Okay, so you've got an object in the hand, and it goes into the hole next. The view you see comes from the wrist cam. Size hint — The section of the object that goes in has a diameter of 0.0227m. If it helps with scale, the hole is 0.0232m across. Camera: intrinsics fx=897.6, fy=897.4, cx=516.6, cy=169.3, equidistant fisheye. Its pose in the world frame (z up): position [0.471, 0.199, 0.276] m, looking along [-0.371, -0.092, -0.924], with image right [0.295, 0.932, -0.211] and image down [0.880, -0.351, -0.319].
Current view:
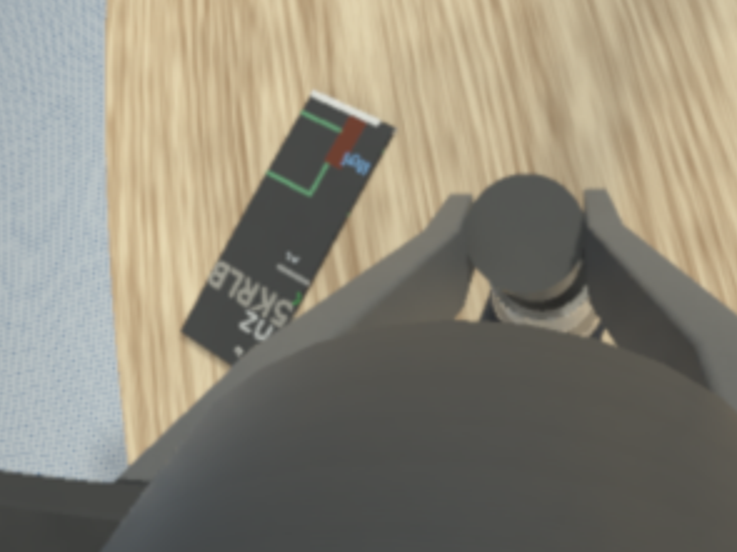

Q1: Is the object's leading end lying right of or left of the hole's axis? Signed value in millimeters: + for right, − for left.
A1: -1.3

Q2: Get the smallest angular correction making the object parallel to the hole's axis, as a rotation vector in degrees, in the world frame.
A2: [-2, -1, 0]

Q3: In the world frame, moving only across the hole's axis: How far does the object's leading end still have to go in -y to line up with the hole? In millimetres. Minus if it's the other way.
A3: -1.1

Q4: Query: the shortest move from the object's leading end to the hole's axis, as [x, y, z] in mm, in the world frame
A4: [0.6, 1.1, -0.2]

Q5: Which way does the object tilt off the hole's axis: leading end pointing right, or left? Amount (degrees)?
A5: right, 1°

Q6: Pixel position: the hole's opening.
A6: [542, 263]

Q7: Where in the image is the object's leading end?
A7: [536, 258]

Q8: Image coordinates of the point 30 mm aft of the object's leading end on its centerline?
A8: [526, 235]

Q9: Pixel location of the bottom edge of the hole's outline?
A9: [543, 311]

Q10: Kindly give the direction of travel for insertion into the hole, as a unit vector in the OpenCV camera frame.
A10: [0.07, 0.27, 0.96]

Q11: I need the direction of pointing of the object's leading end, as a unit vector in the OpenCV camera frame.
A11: [0.09, 0.25, 0.96]

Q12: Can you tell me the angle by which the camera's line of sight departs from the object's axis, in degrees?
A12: 10°

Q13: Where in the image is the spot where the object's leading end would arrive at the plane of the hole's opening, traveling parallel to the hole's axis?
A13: [537, 262]

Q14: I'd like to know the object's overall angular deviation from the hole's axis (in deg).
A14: 2°
